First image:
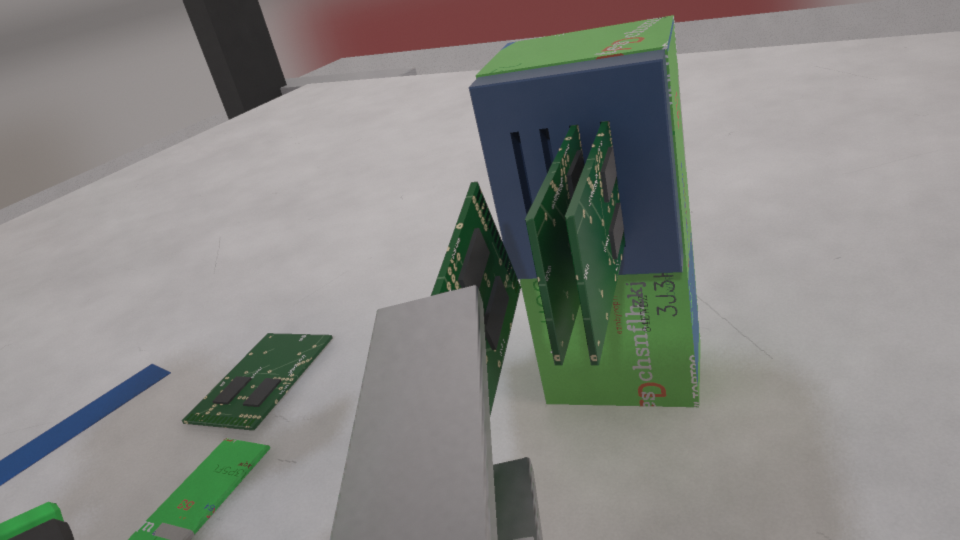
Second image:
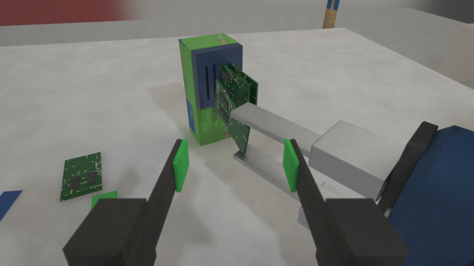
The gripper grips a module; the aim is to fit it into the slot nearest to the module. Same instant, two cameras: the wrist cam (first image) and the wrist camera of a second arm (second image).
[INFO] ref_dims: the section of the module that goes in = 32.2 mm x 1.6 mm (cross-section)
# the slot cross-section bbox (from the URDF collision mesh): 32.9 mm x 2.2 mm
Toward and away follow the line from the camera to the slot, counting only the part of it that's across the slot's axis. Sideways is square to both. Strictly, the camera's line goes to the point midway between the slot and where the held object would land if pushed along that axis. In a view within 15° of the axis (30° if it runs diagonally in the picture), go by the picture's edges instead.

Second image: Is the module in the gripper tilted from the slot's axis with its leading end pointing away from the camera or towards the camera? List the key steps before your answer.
If it were straight, the module would be seen about 35° from end-on
It's seen about 48° from end-on
Its back end leans 48 - 35 = 13° away from the camera, so its leading end points towards the camera
Answer: towards
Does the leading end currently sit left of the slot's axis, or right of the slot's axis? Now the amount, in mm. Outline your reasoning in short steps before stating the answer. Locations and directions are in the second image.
Leading end at (216, 94), slot at (207, 83)
Gap along the axis ≈ 22.7 mm
Pushed straight in, it lands at (205, 83)
Its miss has a component of 1.4 px left
Scale that way ≈ 1.13 px/mm
Offset = 1.4 / 1.13 = 1.2 mm
Answer: 1.2 mm left
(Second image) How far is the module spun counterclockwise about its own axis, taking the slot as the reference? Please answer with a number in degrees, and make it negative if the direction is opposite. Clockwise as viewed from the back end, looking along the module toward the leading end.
3
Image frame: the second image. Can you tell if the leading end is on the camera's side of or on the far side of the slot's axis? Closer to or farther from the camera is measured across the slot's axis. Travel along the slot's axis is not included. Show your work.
The second image: leading end at (216, 94), slot at (207, 83)
The first image: leading end at (497, 237), slot at (526, 194)
Let g be the gap along the axis, d the offset away from the second image's camera, and s the offset to the right in the second image
s ≈ -1.3 mm
In the second image it looks 11.3 mm out along the axis: 0.54 g + 0.84 d = 11.3
In the first image it looks -1.4 mm across the axis (right is positive): 0.95 d + 0.31 s = -1.4
Solving: g = 22.6 mm, d = -1.0 mm
Answer: camera's side
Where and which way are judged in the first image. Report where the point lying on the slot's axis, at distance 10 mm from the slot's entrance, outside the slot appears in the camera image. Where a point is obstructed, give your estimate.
(517, 212)
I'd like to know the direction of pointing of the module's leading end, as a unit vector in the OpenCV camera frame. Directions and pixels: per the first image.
[0.22, -0.70, 0.68]
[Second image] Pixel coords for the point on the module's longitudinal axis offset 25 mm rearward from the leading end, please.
(229, 115)
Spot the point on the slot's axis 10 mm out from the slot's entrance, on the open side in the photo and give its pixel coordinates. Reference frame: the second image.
(211, 88)
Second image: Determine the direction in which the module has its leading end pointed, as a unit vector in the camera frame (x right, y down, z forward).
[-0.44, -0.72, 0.54]
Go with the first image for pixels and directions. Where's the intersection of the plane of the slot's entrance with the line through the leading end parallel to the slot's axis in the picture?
(520, 194)
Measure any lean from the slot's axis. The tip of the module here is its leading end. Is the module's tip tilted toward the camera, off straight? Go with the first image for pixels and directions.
Yes.
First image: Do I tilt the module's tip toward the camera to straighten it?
No.
